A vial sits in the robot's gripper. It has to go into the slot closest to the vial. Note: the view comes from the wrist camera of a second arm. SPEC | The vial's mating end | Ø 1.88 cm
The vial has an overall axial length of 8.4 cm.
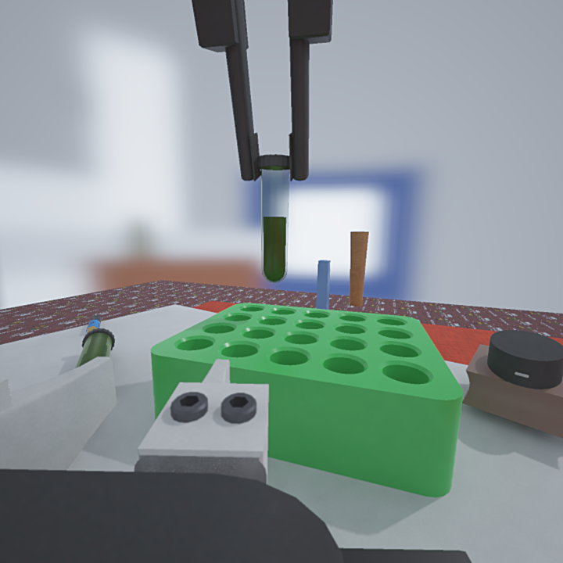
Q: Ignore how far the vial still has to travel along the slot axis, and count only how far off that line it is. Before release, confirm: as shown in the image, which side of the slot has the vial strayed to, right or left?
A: Right
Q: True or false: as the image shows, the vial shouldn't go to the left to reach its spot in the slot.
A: False
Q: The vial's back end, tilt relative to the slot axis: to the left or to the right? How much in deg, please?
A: 0°
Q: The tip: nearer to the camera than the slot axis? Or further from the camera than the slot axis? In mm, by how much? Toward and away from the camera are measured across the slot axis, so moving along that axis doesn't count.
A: Can't tell exactly from this view: somewhere between 2.0 mm nearer and 9.0 mm further. I'd look again from closer, or from another side.
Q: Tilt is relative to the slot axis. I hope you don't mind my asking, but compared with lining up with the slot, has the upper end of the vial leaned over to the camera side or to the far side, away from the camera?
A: Camera side
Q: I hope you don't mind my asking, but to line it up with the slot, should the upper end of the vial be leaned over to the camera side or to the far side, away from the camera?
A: Far side
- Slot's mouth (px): (272, 320)
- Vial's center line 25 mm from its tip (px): (274, 248)
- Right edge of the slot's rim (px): (285, 320)
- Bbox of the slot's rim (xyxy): [258, 316, 285, 324]
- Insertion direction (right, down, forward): [-0.01, 0.99, 0.16]
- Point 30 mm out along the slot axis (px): (272, 279)
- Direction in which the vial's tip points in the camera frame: [-0.01, 0.97, 0.25]
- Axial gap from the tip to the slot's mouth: 27.1 mm
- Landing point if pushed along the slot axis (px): (274, 318)
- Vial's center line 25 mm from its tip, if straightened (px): (274, 248)
